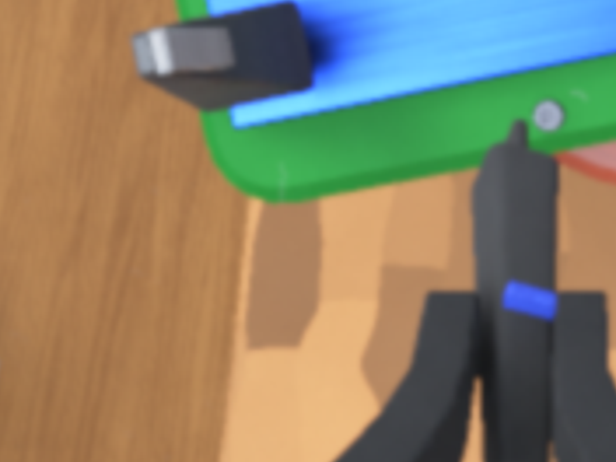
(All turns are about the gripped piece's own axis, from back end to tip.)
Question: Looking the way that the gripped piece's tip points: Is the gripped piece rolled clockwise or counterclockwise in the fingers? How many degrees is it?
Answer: 21° clockwise

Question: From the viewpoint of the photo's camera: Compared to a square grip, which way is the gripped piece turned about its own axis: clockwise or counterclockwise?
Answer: Clockwise
